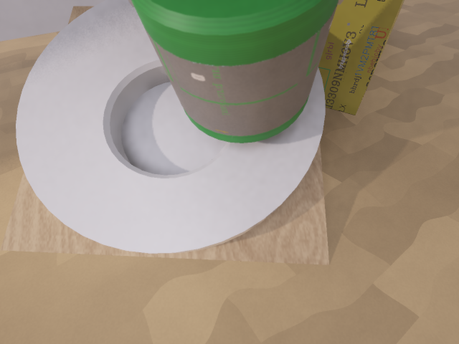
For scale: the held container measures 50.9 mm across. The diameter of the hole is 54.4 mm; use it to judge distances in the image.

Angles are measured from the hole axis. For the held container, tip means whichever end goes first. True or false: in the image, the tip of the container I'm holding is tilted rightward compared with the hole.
True
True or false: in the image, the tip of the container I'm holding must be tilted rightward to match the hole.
False
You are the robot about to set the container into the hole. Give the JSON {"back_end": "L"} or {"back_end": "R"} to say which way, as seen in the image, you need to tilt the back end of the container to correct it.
{"back_end": "R"}
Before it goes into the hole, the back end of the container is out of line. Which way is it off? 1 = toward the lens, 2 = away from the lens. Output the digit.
2
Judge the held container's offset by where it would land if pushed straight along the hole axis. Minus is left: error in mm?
31.6 mm
